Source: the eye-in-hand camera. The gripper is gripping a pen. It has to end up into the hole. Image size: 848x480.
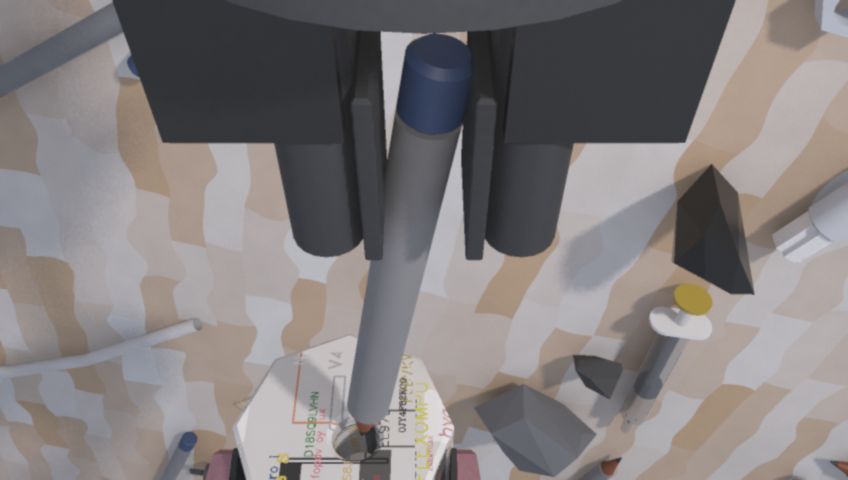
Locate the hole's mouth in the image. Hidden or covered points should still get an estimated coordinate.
(355, 435)

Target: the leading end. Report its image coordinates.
(362, 434)

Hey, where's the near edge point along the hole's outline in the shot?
(358, 458)

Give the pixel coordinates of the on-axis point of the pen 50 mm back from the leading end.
(389, 303)

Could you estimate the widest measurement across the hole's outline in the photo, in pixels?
49 px

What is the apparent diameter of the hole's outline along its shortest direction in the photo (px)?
44 px

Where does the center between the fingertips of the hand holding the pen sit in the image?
(423, 207)

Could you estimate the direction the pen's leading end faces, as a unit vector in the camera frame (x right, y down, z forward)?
[-0.15, 0.64, 0.76]

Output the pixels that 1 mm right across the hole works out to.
4.6

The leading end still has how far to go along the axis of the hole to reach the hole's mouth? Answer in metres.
0.0002 m

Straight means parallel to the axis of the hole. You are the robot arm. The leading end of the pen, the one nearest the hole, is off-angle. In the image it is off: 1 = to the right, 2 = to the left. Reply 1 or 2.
2

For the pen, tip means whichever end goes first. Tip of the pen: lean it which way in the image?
Right

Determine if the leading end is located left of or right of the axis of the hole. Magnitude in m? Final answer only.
Right, 0.0015 m

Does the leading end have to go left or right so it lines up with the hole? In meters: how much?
Left, 0.0015 m

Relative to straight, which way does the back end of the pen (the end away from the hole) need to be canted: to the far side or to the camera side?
Far side

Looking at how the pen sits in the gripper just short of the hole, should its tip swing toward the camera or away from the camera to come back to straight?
Its tip should swing 2° toward the camera.
